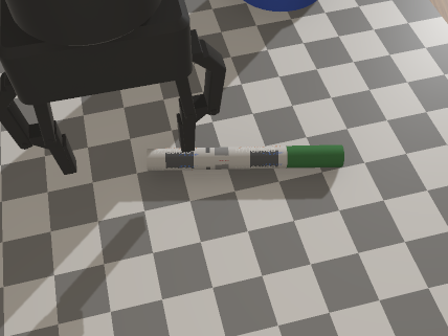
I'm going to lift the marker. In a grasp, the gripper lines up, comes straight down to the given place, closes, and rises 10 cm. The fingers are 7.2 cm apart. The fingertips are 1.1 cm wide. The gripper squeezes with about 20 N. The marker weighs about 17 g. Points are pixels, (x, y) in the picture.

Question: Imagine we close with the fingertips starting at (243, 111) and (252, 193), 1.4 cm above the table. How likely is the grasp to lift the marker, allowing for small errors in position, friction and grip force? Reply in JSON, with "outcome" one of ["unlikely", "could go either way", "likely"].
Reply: {"outcome": "could go either way"}
